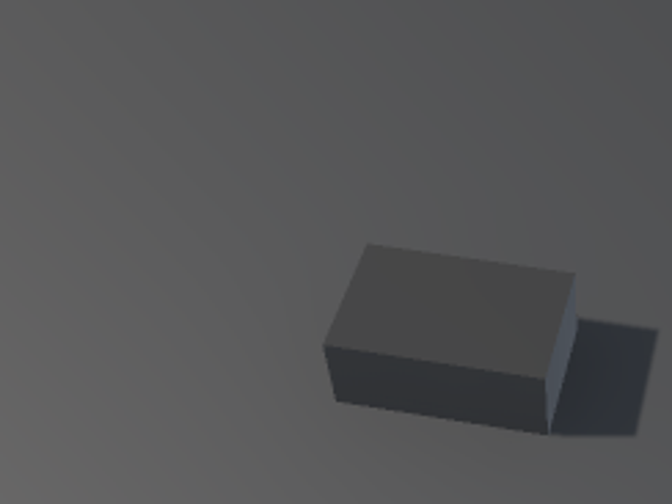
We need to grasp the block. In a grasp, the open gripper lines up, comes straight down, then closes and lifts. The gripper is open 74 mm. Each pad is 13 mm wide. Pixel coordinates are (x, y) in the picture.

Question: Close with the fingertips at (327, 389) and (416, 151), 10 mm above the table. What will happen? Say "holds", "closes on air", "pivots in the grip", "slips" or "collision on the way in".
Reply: slips
